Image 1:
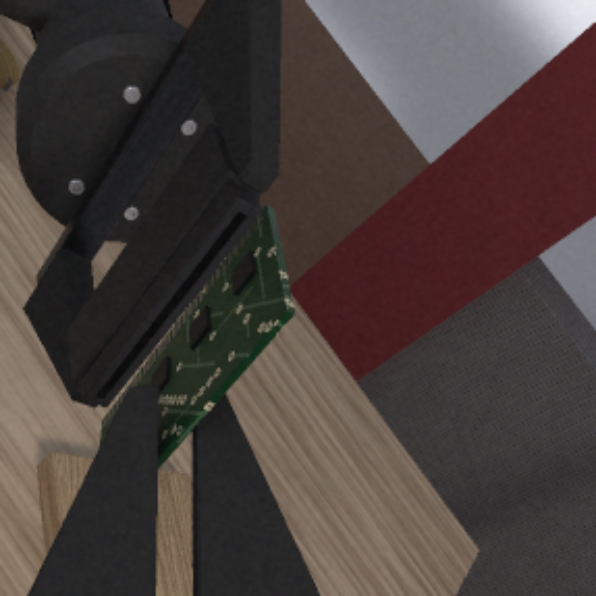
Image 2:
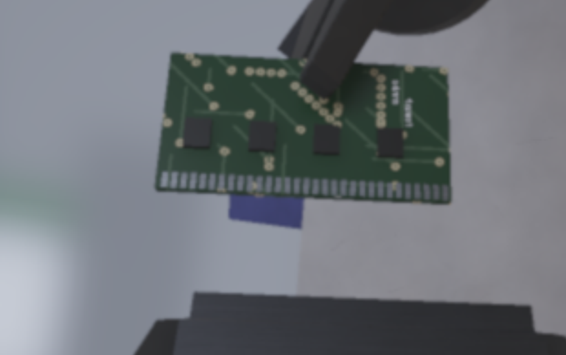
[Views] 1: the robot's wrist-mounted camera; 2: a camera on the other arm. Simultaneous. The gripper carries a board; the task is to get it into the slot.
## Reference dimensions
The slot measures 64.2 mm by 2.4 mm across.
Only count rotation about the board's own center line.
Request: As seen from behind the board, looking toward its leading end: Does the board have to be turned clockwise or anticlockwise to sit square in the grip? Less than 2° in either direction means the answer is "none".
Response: anticlockwise
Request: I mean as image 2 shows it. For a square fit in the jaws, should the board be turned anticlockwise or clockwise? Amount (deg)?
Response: clockwise, 29°
